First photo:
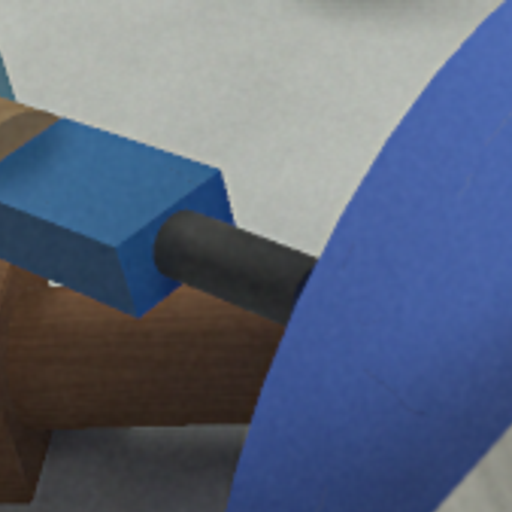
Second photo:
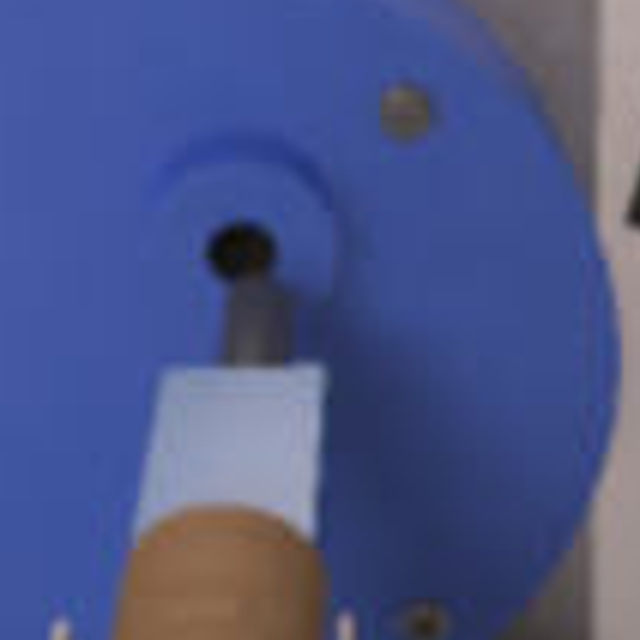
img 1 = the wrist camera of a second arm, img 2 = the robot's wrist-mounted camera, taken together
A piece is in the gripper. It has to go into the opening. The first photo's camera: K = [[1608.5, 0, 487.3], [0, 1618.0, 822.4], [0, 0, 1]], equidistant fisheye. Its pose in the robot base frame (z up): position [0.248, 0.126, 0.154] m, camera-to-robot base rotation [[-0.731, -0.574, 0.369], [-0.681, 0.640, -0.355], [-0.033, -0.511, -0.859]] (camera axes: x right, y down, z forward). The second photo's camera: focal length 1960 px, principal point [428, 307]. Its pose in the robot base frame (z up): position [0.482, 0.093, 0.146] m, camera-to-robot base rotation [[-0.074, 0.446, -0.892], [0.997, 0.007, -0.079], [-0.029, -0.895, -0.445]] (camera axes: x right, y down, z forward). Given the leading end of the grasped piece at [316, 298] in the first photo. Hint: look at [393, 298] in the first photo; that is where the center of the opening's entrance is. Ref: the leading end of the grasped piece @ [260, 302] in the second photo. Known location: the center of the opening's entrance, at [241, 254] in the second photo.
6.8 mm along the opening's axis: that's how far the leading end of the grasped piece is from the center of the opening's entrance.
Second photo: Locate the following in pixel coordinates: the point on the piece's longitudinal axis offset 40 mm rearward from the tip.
[225, 595]
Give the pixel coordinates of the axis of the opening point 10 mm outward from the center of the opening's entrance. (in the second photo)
[243, 301]
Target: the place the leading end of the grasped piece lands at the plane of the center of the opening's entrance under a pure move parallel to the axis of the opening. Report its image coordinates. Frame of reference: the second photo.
[258, 270]
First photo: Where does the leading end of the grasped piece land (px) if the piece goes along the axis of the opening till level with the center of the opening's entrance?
[384, 325]
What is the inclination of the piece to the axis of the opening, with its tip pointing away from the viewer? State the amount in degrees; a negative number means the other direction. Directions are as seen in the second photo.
-5
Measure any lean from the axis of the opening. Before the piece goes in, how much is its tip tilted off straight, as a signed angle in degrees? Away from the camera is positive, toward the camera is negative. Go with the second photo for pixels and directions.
-5°
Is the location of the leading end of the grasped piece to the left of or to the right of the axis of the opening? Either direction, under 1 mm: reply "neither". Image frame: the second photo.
Right
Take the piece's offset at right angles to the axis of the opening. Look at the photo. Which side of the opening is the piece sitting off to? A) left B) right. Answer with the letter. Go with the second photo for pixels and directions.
B
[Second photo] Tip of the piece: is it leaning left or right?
Right.
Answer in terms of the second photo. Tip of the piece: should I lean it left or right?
Left.
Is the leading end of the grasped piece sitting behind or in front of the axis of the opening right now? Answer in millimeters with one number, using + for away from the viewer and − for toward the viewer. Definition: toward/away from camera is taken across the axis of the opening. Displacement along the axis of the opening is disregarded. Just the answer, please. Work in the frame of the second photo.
+1.7
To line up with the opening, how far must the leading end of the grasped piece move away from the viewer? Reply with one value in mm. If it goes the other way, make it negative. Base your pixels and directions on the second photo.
-1.7
